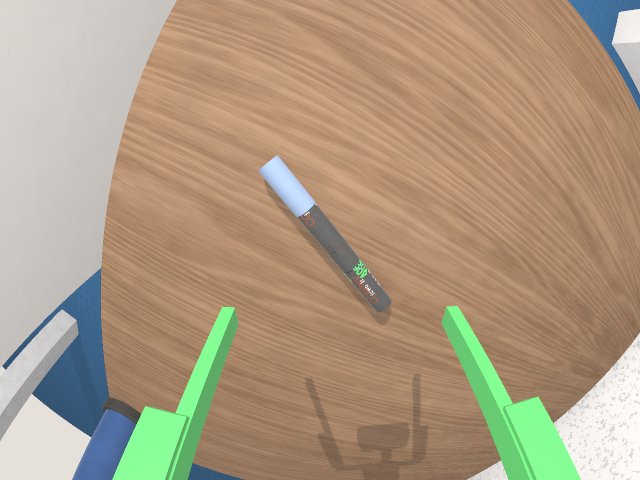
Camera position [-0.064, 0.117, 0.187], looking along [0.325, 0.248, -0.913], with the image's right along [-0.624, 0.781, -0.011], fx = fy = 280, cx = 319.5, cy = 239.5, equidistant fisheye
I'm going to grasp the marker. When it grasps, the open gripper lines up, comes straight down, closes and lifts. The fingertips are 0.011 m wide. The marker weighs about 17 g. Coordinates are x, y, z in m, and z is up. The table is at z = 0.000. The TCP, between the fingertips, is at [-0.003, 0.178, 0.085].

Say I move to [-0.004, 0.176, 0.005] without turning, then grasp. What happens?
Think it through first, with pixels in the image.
Open fingertips: [264, 242] and [404, 243]
Their height above the table: 0.005 m
Way in: clear.
The fingers overlap it by 0.011 m from their tips.
Width at the pads: 0.027 m
Once gripped, the pads press on it head-on.
Weight: about 17 g
Center of mass: [331, 241], 0.004 m horizontally from the middle of where it's gripped
The pads can hold that.
Answer: It's held firmly, and lifts cleanly.

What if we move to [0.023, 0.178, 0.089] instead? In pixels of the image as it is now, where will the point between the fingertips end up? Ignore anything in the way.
[309, 353]

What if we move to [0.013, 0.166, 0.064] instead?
[305, 299]

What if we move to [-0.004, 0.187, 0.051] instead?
[352, 286]

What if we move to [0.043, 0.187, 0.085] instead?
[300, 373]

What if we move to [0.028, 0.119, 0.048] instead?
[227, 256]

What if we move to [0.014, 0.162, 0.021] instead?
[302, 259]

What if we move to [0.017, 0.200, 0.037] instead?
[344, 306]

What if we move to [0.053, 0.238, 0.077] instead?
[353, 398]
